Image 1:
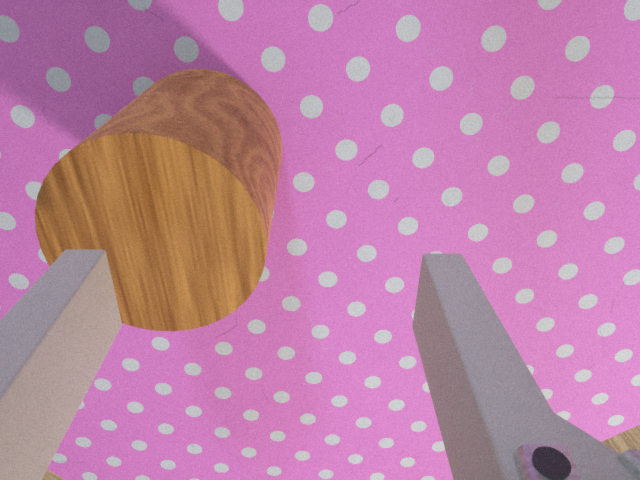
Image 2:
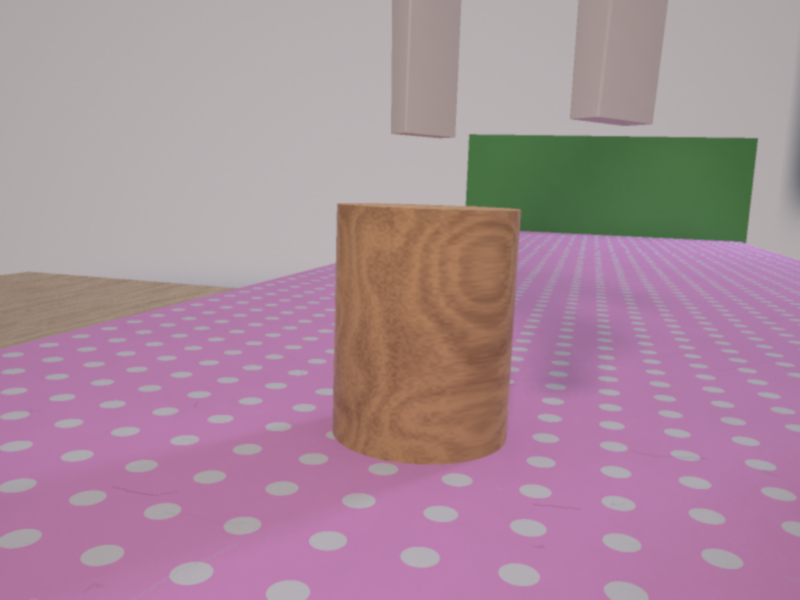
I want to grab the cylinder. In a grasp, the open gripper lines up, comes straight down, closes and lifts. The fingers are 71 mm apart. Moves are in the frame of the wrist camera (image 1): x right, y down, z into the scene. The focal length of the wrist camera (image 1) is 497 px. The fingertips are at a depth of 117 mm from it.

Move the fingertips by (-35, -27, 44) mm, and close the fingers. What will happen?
It's held firmly, and lifts cleanly.

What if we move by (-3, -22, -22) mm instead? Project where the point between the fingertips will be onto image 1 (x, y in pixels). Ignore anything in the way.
(236, 188)

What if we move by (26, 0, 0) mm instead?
(375, 291)
